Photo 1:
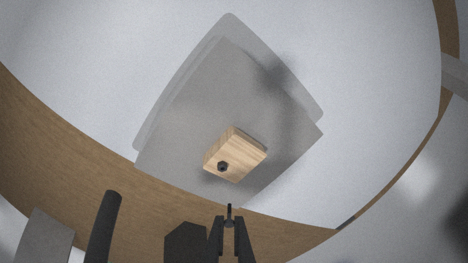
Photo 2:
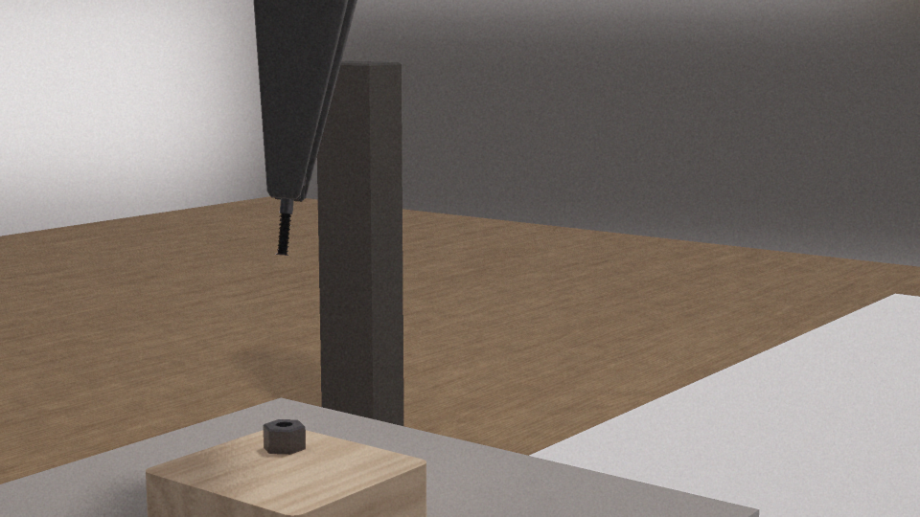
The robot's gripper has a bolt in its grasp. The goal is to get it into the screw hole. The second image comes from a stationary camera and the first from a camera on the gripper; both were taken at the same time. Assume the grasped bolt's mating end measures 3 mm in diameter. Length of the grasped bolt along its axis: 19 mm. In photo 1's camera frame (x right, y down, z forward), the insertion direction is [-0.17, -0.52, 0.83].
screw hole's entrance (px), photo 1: (222, 168)
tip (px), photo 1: (229, 204)
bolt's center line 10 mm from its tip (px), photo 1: (229, 215)
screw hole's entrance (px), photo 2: (284, 424)
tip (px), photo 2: (282, 255)
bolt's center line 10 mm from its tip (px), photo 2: (286, 209)
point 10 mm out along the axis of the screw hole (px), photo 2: (283, 381)
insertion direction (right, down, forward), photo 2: [0.00, 0.98, 0.18]
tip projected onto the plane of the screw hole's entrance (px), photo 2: (286, 424)
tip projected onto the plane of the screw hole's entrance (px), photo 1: (222, 168)
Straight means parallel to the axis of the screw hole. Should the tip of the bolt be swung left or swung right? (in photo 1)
It should be swung left.
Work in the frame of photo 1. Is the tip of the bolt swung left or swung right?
It's swung right.
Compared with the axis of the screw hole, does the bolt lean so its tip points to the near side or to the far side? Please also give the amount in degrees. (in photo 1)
6.8° to the far side
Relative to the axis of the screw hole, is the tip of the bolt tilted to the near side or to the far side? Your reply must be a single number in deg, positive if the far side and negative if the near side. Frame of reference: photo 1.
6.8
